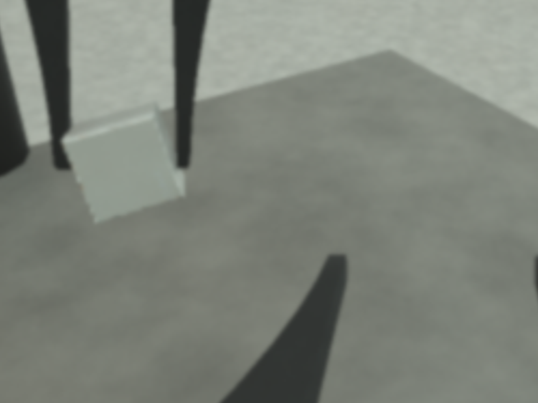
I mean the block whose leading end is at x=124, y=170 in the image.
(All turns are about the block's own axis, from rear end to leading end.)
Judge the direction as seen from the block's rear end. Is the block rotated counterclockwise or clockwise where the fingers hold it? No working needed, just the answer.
Clockwise

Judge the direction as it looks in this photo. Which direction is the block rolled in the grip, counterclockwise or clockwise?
Counterclockwise

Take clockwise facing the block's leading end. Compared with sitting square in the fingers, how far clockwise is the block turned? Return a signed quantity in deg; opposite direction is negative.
-17

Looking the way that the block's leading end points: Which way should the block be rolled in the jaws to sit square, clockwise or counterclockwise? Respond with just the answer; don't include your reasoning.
Counterclockwise
